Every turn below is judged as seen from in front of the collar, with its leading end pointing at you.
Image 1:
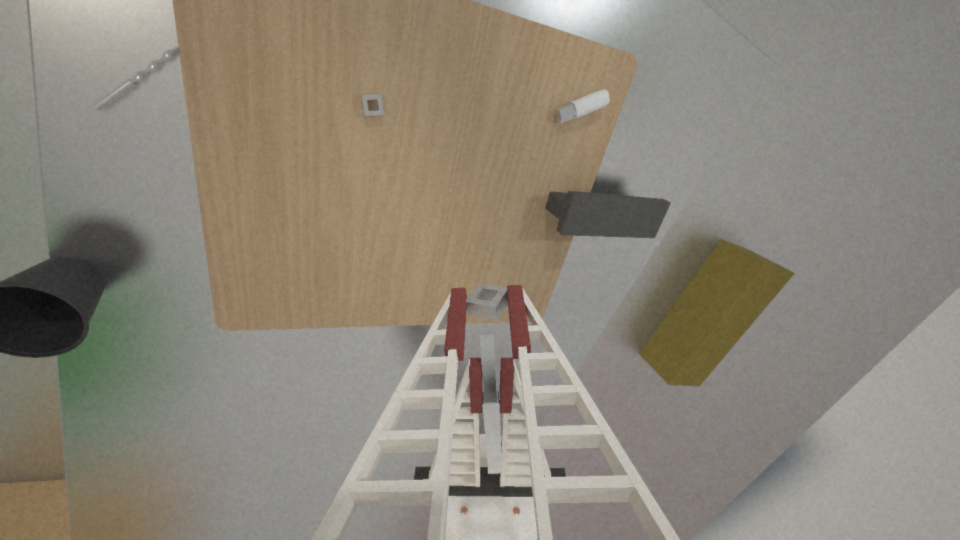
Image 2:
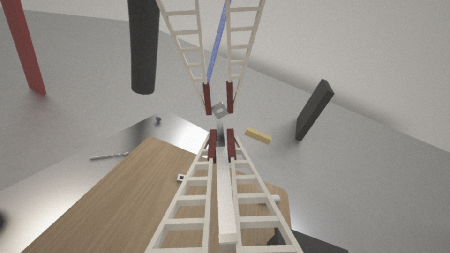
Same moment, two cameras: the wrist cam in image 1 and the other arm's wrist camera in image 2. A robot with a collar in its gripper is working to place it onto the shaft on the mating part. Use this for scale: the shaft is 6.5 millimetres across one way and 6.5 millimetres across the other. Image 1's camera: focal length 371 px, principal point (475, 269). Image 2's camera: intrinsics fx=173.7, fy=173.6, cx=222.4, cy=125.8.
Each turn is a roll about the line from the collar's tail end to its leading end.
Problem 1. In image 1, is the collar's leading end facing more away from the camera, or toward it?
away
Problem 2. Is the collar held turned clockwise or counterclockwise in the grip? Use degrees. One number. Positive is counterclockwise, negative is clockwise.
25.0
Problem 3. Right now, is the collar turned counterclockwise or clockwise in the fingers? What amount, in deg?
counterclockwise, 25.0°
